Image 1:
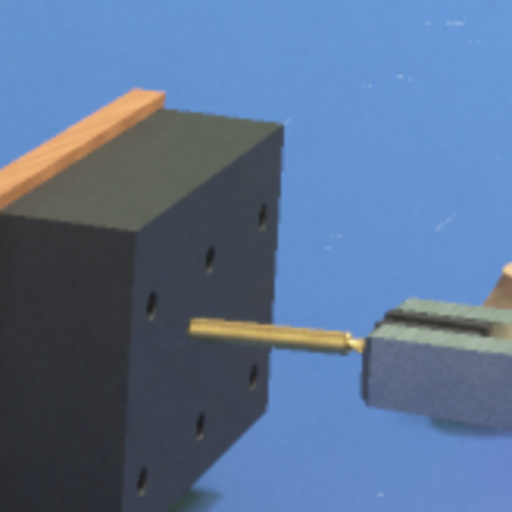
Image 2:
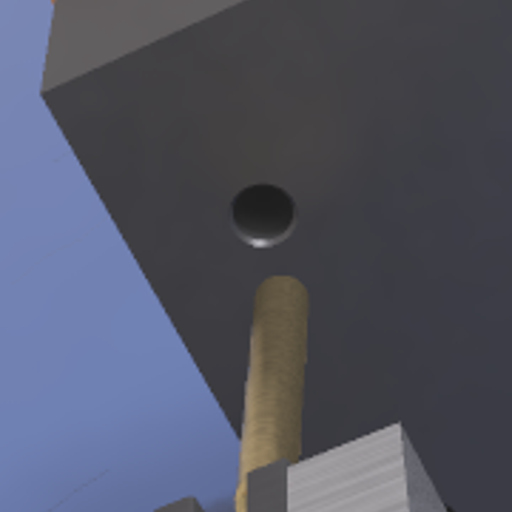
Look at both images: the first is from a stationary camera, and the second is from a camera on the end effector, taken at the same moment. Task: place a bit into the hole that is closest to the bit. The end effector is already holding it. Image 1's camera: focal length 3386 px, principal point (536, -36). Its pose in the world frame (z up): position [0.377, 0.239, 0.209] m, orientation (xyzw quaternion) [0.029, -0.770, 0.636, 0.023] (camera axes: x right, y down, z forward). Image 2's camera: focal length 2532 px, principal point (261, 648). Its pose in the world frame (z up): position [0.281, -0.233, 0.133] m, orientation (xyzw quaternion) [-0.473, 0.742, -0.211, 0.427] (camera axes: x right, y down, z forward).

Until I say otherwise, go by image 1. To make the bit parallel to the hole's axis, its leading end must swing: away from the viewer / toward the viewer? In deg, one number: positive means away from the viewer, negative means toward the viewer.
-2

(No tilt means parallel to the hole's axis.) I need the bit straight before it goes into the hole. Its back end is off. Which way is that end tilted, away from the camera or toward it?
Toward the camera.

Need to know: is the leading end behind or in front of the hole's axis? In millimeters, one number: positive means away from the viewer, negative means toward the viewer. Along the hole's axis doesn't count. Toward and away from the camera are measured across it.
1

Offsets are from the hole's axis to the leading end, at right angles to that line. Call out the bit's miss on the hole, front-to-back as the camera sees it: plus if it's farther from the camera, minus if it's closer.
+1 mm

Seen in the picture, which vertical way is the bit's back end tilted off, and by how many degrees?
Up, 2°

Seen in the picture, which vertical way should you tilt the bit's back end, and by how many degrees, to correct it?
Down, 2°
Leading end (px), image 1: (191, 329)
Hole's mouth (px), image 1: (151, 305)
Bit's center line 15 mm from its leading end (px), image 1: (289, 338)
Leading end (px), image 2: (282, 297)
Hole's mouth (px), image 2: (263, 215)
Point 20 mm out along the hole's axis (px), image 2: (263, 380)
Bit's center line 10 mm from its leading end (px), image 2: (275, 375)
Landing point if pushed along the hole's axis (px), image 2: (281, 249)
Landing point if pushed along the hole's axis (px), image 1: (151, 323)

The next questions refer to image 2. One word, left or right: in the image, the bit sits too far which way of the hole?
right

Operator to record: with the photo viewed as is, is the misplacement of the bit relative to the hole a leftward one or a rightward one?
Rightward
